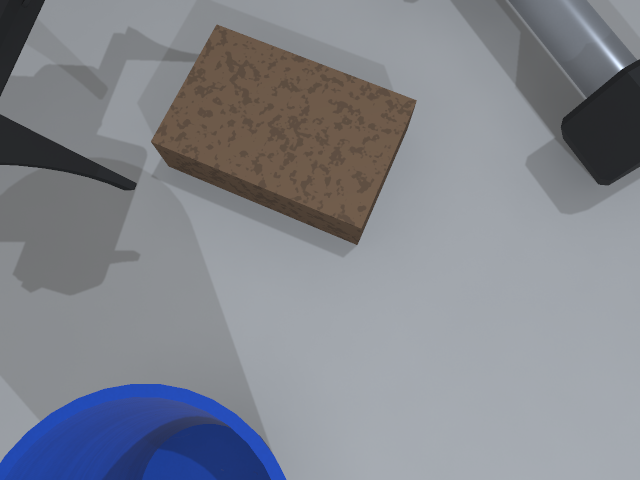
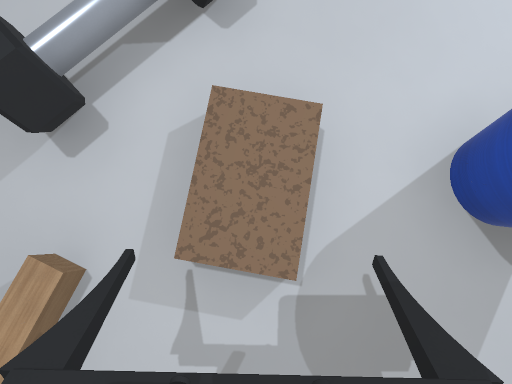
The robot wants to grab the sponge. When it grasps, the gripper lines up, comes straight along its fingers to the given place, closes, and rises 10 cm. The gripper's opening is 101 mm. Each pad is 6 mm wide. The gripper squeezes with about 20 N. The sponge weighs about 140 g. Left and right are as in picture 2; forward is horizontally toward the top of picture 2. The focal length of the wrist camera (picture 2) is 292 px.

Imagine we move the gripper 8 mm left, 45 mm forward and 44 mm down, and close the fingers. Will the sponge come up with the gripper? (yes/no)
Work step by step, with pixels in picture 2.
Open fingertips: [156, 173] and [326, 178]
Their height above the table: 13 mm
Way in: clear.
The fingers overlap it by 21 mm from their tips.
Width at the pads: 67 mm
Once gripped, the pads press on it about 10° from head-on.
Weight: about 140 g
Center of mass: [252, 182]
The pads can hold that.
Answer: yes
